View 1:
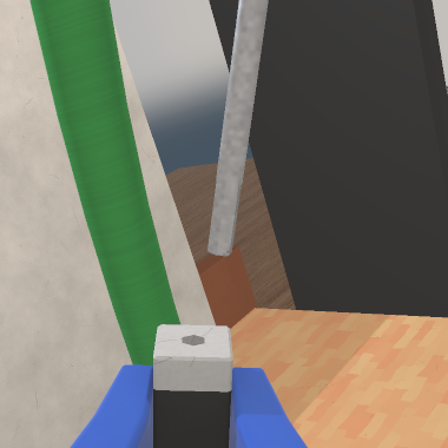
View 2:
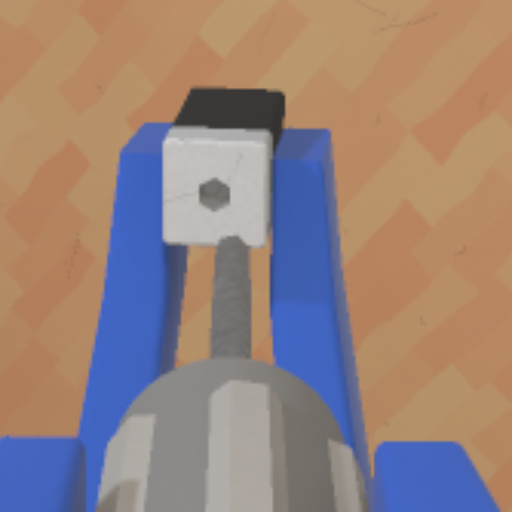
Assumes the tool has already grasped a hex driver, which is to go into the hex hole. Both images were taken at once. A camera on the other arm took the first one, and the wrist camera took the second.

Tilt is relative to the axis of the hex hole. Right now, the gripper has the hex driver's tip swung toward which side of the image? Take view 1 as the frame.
Left

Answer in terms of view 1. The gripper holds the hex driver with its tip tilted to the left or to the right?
The tip is tilted to the left.

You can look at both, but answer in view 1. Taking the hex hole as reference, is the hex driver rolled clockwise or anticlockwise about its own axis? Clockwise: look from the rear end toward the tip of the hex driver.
clockwise

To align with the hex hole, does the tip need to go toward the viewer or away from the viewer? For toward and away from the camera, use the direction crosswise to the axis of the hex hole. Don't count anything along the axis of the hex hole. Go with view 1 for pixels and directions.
away

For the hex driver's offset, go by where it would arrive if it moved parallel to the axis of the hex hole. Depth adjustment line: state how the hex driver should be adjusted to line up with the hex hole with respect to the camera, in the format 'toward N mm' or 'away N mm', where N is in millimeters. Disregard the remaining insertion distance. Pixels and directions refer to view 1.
away 1.3 mm

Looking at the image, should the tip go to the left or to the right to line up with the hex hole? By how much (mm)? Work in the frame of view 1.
3.3 mm left

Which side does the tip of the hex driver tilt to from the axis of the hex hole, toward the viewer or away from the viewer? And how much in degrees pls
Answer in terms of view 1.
2° toward

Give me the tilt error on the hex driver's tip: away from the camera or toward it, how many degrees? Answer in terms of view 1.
Toward the camera, 2°
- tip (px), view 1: (219, 253)
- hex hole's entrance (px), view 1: (193, 340)
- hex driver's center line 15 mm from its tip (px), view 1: (234, 143)
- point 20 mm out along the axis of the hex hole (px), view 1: (196, 208)
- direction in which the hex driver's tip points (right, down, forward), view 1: [-0.12, 0.93, 0.36]
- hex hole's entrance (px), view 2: (214, 195)
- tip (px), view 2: (232, 250)
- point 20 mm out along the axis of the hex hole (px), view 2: (192, 254)
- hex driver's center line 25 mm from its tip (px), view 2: (231, 332)
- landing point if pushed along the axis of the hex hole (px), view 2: (245, 208)
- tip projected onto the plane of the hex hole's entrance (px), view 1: (215, 344)
